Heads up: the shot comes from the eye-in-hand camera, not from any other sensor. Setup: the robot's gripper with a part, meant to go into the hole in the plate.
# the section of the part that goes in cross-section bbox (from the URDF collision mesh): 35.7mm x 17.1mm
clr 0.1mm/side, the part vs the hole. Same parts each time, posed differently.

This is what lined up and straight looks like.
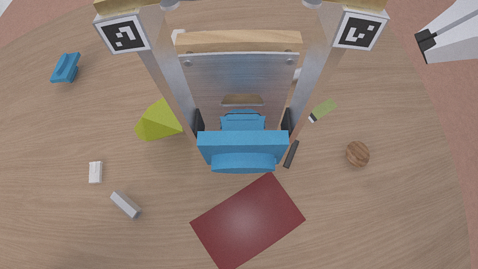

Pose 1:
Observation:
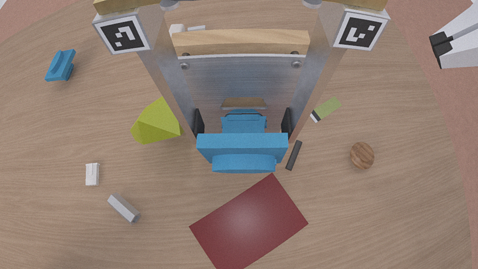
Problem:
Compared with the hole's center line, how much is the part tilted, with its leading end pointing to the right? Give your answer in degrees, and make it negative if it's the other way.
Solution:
1
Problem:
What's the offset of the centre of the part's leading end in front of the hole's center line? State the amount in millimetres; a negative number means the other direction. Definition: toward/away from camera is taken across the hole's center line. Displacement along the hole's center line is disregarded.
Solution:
-8
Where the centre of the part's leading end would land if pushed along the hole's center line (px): (243, 108)

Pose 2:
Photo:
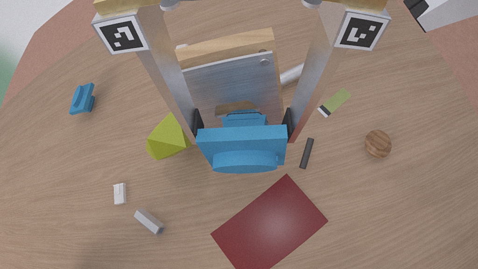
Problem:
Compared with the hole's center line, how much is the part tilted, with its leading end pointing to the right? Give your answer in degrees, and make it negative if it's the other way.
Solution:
4
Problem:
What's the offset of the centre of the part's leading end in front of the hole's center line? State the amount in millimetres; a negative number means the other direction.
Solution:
-3
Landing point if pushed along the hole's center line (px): (244, 109)

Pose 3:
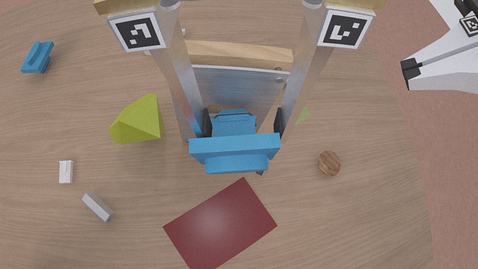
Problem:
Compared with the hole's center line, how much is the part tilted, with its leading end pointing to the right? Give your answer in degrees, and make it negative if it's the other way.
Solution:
-3
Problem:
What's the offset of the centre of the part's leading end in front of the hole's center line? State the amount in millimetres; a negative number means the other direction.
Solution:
5
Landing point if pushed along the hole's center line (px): (233, 108)

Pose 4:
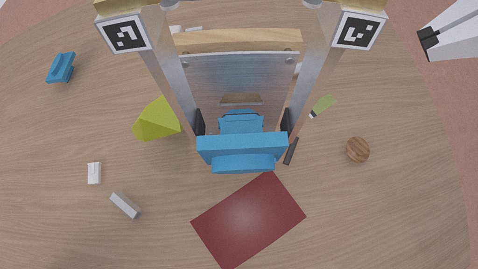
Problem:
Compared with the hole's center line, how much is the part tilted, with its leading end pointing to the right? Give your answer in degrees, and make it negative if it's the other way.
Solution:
-1
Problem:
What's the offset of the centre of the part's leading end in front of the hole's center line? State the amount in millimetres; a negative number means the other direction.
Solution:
-2
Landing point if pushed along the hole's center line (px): (240, 100)

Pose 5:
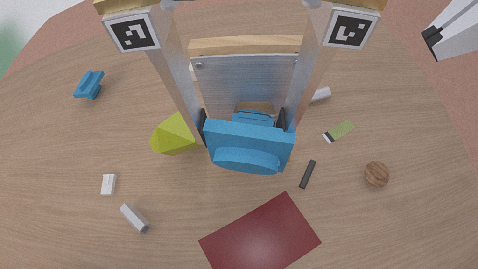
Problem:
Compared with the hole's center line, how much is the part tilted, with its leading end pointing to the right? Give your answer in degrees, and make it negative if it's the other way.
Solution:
7
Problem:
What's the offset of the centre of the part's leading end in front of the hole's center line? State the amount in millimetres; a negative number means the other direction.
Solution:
0
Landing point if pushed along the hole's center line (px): (254, 109)

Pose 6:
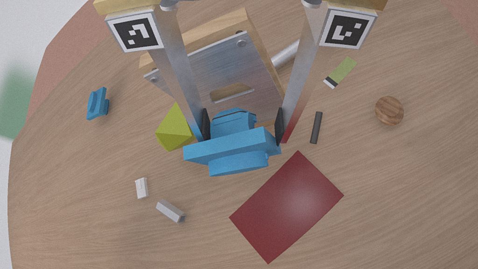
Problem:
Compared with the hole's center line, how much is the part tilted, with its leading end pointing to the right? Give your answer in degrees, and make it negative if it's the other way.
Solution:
0
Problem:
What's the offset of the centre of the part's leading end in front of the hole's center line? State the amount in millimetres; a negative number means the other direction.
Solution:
-3
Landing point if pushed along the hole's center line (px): (227, 94)

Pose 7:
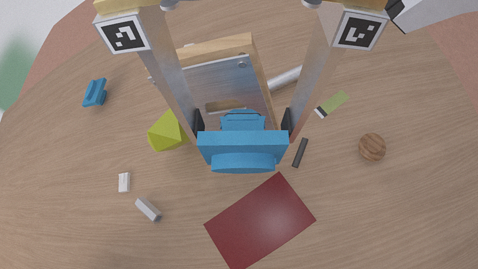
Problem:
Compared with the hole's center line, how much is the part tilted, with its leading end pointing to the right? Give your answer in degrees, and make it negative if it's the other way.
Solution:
0
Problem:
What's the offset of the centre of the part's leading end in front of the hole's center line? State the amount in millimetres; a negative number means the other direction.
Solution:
11
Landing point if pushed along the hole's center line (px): (242, 100)
